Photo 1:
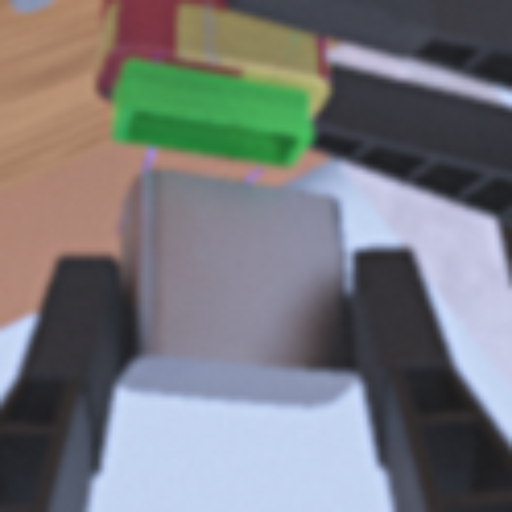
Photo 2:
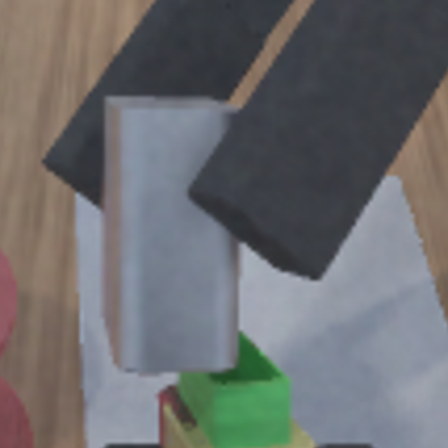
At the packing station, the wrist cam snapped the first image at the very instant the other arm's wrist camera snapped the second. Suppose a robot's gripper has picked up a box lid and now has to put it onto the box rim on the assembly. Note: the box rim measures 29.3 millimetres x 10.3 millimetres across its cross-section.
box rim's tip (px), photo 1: (211, 139)
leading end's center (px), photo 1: (231, 204)
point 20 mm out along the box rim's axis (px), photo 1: (210, 259)
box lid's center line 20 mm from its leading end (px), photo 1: (236, 320)
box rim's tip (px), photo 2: (229, 356)
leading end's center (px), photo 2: (163, 336)
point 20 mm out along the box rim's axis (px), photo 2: (225, 212)
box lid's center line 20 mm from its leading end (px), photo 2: (165, 183)
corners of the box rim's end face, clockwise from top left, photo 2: (174, 334), (241, 329), (293, 382), (214, 389)
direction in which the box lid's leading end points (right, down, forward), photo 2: [-0.03, 0.99, 0.16]
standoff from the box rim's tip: 5.1 mm
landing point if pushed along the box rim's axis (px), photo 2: (165, 374)
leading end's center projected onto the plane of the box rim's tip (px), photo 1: (231, 176)

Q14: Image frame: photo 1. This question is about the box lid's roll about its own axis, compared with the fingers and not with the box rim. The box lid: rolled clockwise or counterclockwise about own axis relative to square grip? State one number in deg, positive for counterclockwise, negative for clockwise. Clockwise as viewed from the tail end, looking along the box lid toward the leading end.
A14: -21.2

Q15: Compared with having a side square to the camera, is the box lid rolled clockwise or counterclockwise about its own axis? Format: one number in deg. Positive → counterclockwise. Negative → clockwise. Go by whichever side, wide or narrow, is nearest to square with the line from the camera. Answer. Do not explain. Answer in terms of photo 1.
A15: -20.9

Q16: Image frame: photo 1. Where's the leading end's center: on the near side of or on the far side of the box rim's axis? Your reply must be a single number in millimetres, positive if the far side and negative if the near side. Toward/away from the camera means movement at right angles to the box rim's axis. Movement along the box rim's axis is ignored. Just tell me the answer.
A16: 11.3

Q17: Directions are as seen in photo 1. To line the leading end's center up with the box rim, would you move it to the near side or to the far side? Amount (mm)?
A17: 11.3 mm to the near side

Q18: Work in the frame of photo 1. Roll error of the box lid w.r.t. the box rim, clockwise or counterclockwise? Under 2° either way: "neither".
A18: clockwise

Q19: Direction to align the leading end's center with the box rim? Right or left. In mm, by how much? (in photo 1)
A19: 3.2 mm left

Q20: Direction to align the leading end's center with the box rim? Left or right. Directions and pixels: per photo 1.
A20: left
